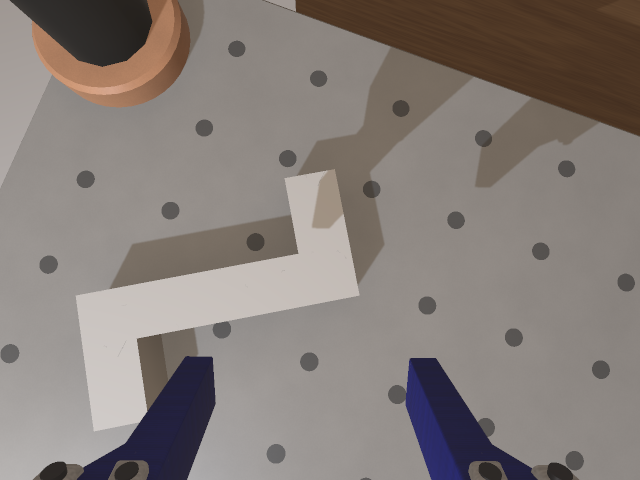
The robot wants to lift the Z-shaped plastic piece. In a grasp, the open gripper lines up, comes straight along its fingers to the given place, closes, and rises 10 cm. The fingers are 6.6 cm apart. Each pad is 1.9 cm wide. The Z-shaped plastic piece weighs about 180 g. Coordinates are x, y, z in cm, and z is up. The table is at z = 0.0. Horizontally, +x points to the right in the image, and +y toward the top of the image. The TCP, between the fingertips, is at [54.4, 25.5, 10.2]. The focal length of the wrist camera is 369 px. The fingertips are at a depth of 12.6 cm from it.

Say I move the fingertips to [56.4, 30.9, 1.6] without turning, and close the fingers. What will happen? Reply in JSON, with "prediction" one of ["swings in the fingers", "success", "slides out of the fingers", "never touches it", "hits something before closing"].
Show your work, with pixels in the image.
Open fingertips: [290, 242] and [402, 243]
Their height above the table: 1.6 cm
Way in: a finger hits the Z-shaped plastic piece at [286, 267].
Answer: {"prediction": "hits something before closing"}

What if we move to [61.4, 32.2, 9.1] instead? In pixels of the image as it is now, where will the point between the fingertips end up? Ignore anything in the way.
[488, 196]

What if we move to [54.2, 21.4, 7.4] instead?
[306, 465]

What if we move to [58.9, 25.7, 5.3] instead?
[406, 346]

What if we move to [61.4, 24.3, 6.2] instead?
[466, 382]
